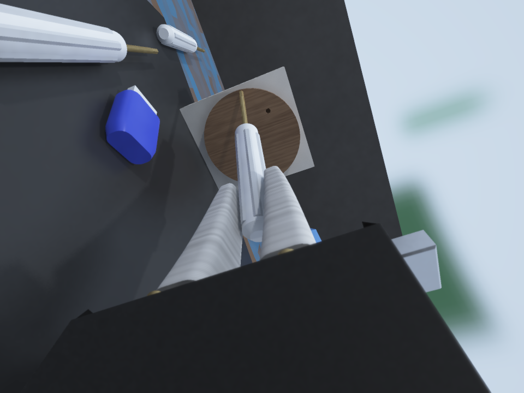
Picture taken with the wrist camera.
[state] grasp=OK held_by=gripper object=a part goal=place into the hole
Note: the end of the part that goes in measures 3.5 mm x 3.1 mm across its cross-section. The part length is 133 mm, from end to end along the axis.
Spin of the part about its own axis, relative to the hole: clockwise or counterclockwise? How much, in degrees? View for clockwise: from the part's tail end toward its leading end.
Unclear from this view: somewhere between 40 degrees clockwise and 12 degrees counterclockwise. I'd look again from closer, or from another side.
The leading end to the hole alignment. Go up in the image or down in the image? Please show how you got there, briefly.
Leading end at [241, 92], hole at [268, 111]
Gap along the axis ≈ 0.6 mm
Pushed straight in, it lands at [241, 92]
Its miss has a component of 18.6 px up in the image
Scale that way ≈ 1.35 px/mm
Offset = 18.6 / 1.35 = 13.8 mm
Answer: Down
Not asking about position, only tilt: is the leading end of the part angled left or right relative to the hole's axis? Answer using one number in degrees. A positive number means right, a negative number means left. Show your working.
Leading end at [241, 92]
50 mm back along its center line: [245, 127]
If it were straight, that would be at [233, 99]
The difference has a component of 10.5 px right
At about 1.64 px/mm, that's 10.5 / 1.64 = 6.4 mm
Its tail end leans asin(6.4 / 50) = 7° that way, so its leading end points left
Answer: -7
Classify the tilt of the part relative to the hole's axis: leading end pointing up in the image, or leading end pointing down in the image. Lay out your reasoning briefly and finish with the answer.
Leading end at [241, 92]
50 mm back along its center line: [245, 127]
If it were straight, that would be at [233, 99]
The difference has a component of 28.4 px down in the image
At about 1.69 px/mm, that's 28.4 / 1.69 = 16.8 mm
Its tail end leans asin(16.8 / 50) = 20° that way, so its leading end points up in the image
Answer: Up
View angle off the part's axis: 24 degrees
